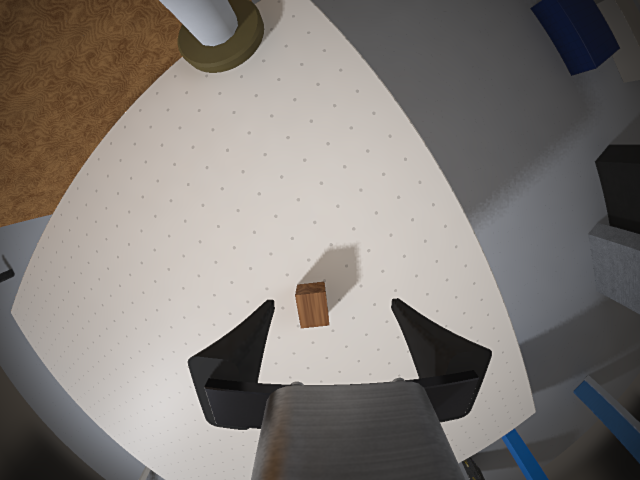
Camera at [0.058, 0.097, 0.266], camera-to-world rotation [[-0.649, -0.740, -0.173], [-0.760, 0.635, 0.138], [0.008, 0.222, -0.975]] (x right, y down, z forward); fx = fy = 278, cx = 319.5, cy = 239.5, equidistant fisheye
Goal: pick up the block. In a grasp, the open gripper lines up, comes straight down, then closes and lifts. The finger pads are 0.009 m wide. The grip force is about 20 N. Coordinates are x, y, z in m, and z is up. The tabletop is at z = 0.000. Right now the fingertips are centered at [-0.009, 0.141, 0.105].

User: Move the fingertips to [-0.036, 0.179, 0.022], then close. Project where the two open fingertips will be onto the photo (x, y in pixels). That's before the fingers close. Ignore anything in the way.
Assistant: [278, 308] and [355, 308]

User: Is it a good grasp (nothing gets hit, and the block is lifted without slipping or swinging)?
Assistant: Yes.
